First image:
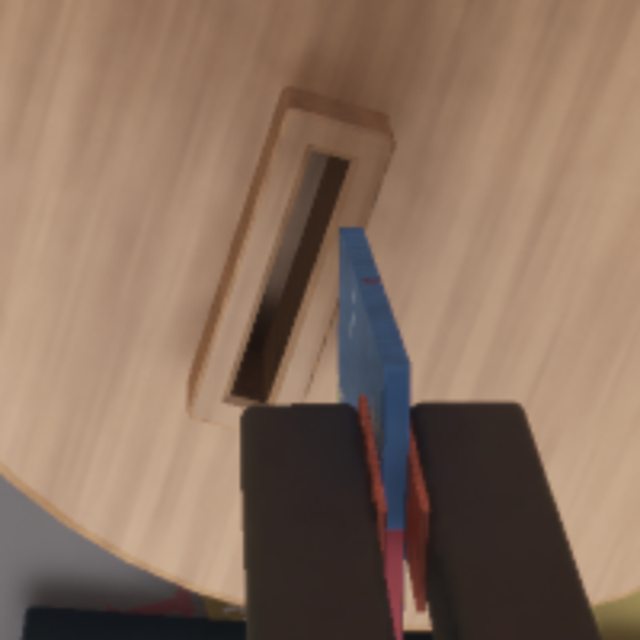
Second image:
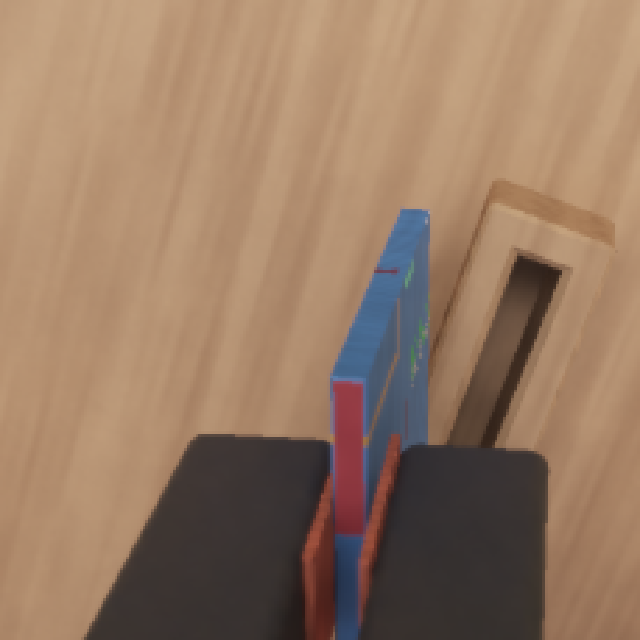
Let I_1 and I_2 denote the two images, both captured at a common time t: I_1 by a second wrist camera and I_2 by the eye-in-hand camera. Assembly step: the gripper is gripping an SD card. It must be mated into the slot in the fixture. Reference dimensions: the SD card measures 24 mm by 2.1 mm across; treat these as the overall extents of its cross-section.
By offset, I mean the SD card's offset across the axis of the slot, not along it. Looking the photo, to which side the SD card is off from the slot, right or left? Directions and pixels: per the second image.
Left
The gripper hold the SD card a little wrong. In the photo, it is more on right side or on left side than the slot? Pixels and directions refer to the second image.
Left side
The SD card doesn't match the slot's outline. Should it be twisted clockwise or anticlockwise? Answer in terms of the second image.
clockwise
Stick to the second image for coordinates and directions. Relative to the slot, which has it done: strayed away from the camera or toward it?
toward
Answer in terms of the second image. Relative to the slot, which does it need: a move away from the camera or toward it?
away
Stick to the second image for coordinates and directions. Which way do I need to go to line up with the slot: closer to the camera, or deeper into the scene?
Deeper into the scene.
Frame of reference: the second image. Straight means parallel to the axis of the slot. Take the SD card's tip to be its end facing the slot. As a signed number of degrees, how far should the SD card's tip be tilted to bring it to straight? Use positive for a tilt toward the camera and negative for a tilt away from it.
-1.5°
